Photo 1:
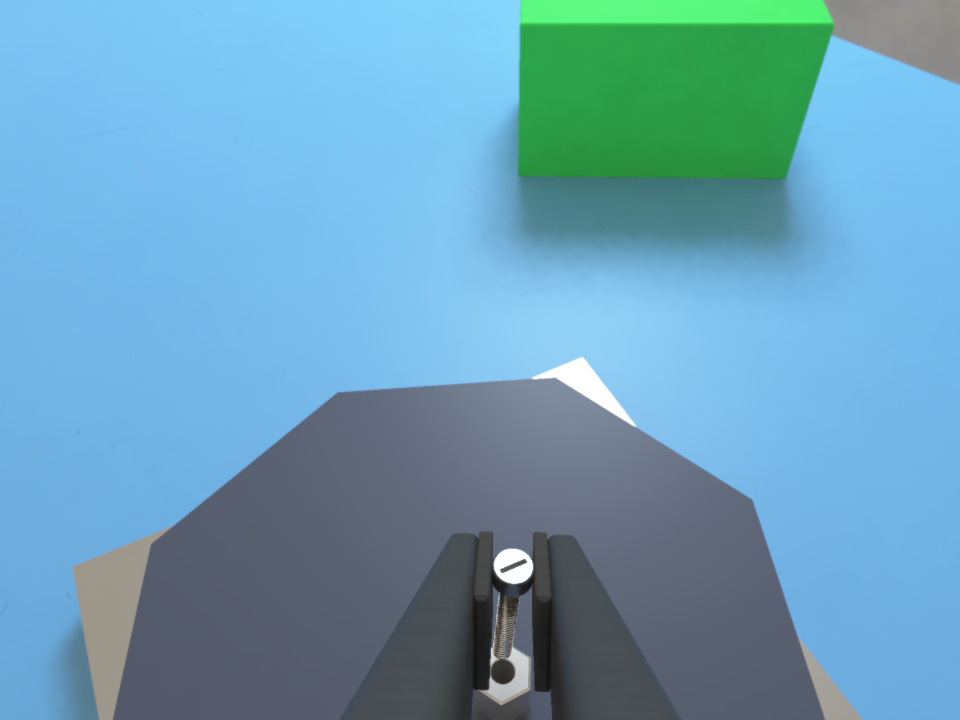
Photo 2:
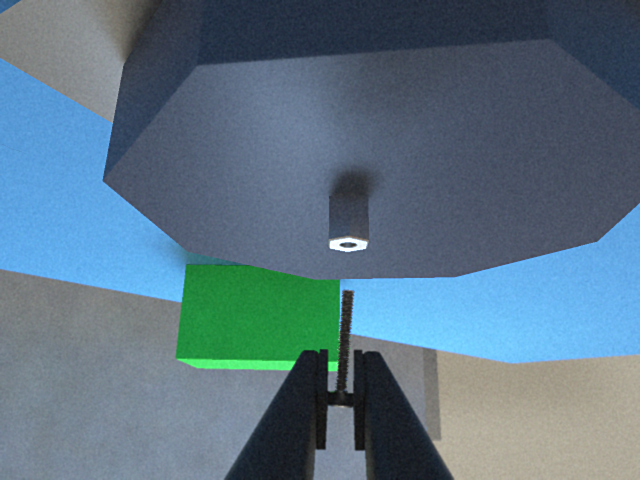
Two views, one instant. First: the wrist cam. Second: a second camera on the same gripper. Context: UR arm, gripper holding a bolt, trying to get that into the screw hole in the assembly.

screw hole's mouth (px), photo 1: [502, 671]
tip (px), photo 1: [502, 651]
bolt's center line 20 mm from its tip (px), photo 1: [511, 584]
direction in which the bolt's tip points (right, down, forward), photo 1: [-0.04, 0.71, 0.71]
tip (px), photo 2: [348, 290]
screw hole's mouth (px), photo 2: [348, 245]
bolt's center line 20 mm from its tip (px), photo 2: [341, 383]
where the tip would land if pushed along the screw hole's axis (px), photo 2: [348, 243]
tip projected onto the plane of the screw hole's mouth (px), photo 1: [502, 676]

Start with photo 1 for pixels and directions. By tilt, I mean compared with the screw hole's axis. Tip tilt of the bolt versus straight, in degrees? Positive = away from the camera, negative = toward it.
-5°

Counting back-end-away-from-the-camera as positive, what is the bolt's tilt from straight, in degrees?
5 degrees

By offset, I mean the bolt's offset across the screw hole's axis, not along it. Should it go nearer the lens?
No

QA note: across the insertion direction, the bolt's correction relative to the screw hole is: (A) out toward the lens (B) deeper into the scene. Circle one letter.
B

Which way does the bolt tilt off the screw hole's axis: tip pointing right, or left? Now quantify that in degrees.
left, 4°

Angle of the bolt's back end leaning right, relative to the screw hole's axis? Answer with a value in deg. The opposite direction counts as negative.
4

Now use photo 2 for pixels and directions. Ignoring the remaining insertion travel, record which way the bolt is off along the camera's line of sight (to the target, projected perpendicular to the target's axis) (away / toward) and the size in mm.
Toward, 0.9 mm

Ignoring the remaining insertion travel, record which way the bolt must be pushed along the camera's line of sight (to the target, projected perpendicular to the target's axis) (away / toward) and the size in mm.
Away, 0.9 mm

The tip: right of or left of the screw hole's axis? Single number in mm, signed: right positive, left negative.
0.0

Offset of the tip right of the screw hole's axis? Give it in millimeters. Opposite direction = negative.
0.0

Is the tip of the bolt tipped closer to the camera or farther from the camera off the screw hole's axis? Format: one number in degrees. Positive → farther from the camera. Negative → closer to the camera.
-5
